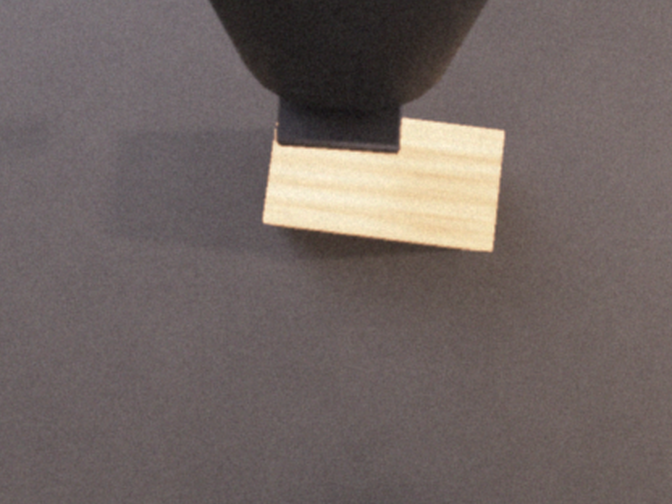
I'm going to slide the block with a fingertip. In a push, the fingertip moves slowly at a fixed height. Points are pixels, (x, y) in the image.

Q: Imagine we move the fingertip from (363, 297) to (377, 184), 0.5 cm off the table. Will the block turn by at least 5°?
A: No.
